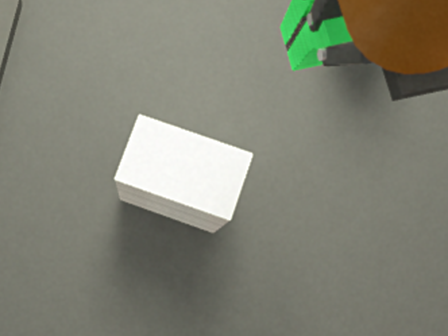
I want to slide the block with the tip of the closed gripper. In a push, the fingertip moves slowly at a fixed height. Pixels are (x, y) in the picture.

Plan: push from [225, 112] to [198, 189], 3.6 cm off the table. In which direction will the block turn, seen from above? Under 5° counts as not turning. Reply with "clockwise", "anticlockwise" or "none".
clockwise
